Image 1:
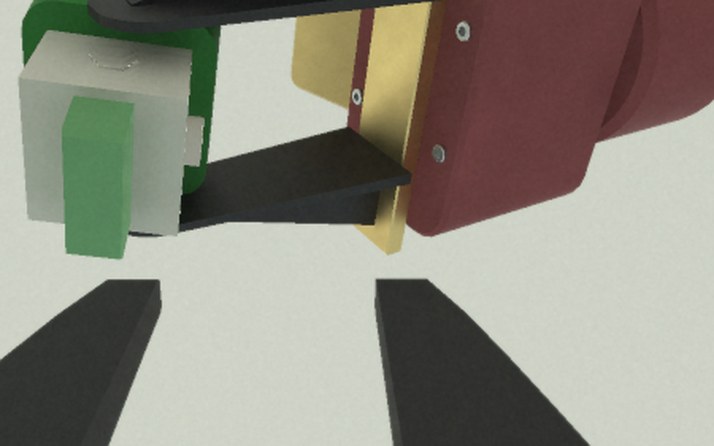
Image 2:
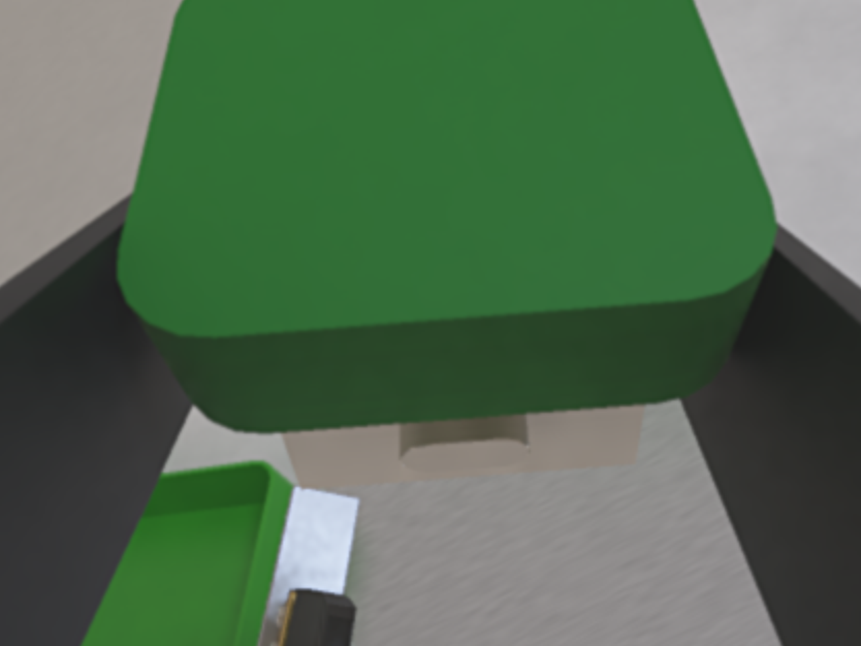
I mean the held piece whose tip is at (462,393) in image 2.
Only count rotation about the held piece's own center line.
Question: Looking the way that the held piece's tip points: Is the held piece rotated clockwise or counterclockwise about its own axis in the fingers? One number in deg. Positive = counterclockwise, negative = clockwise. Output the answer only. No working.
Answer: 4
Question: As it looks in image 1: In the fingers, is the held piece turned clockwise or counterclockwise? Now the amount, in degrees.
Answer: clockwise, 4°
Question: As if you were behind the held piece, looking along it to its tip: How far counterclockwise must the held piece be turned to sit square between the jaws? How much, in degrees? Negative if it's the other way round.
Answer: -4
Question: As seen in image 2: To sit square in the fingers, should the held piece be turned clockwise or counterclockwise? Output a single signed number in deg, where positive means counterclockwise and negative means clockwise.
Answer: -4
